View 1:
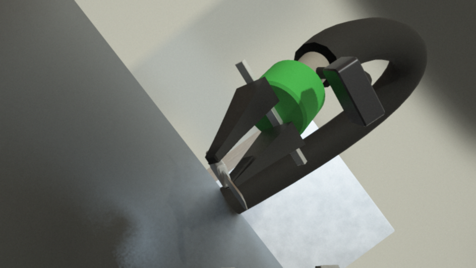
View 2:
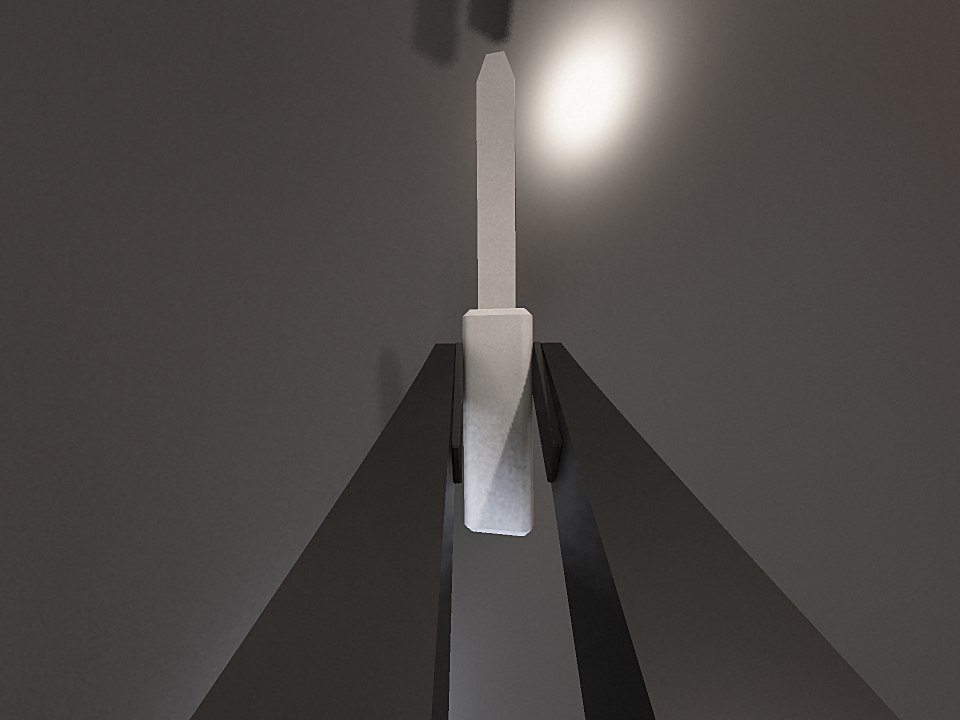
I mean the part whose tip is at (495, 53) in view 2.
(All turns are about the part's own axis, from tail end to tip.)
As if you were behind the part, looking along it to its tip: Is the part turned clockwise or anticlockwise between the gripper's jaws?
anticlockwise

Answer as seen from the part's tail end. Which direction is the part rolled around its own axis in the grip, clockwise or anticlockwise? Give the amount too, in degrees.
anticlockwise, 15°
